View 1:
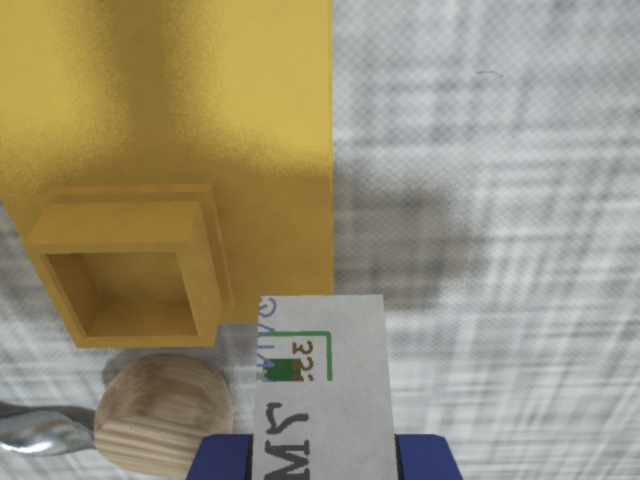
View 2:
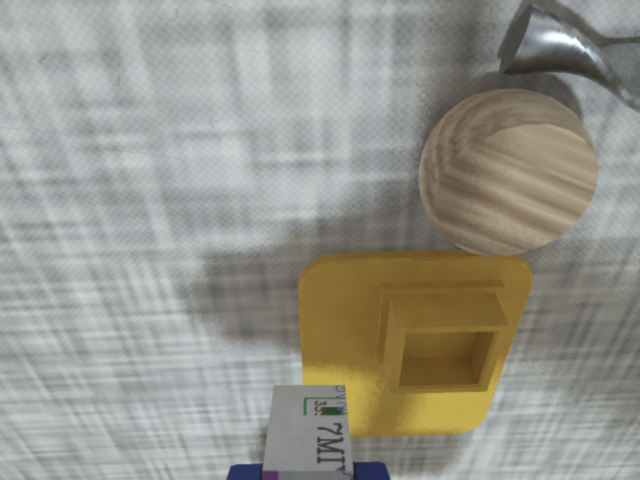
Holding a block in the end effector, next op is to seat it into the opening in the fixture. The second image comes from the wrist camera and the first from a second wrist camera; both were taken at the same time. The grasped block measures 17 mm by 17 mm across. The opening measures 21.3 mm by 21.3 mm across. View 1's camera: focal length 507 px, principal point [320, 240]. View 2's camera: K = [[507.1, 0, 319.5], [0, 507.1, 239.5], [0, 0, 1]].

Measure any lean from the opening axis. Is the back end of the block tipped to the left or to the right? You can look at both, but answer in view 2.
right
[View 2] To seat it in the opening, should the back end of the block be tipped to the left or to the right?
left
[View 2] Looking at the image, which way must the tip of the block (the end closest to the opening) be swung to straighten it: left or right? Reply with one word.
right
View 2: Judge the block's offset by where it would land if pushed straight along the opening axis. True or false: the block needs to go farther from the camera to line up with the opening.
False
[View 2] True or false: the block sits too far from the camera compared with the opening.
True
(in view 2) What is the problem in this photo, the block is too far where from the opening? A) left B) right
A
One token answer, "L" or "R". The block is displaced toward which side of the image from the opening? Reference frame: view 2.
L
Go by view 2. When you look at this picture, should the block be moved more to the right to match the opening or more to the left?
right
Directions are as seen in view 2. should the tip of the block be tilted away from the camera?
no
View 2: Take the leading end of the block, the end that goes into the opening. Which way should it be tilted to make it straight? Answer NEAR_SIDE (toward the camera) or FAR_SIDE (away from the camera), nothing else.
NEAR_SIDE
